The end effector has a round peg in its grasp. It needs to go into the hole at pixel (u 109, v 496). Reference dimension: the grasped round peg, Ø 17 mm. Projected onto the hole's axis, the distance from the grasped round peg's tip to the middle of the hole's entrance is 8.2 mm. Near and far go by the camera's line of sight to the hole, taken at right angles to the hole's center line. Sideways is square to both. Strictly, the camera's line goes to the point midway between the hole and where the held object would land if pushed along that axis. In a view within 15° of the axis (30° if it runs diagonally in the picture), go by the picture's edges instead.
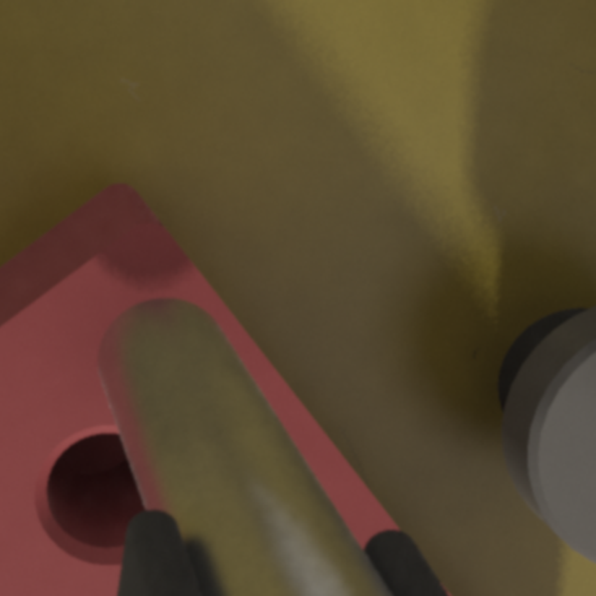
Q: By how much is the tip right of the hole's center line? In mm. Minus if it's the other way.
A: +13.4
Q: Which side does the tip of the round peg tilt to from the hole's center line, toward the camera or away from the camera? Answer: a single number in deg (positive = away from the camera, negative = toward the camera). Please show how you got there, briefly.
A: If it were straight, the round peg would be seen about 21° from end-on
It's seen about 25° from end-on
Its back end leans 25 - 21 = 4° away from the camera, so its tip points toward the camera
So: -4
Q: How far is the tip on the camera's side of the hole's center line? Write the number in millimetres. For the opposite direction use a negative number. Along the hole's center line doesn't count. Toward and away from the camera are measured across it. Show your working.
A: Tip at (162, 359), hole at (109, 496)
Gap along the axis ≈ 8.2 mm
Pushed straight in, it lands at (152, 340)
Its miss has a component of 131.2 px toward the camera
Scale that way ≈ 6.92 px/mm
Offset = 131.2 / 6.92 = 19.0 mm
So: +19.0
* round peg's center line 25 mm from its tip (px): (204, 445)
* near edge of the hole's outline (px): (87, 441)
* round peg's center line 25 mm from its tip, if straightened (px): (201, 432)
